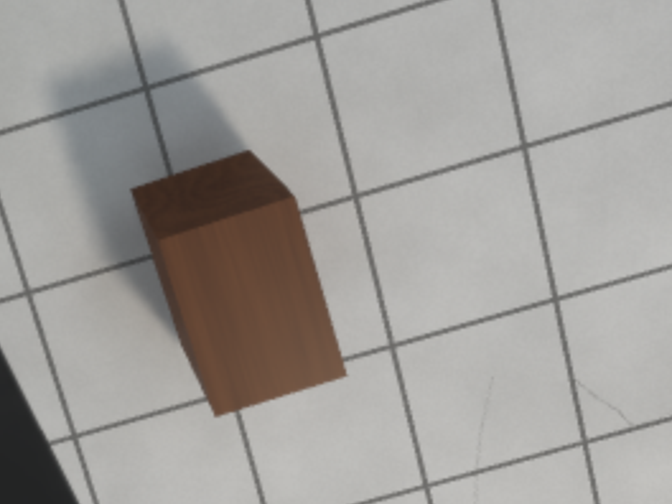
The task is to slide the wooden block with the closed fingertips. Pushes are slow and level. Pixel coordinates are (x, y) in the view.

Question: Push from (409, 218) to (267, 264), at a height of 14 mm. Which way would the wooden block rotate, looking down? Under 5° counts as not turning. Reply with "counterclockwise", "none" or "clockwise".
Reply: none

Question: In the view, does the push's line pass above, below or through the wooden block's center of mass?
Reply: Through it

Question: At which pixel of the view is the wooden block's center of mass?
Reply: (232, 277)

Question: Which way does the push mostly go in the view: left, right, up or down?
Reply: left
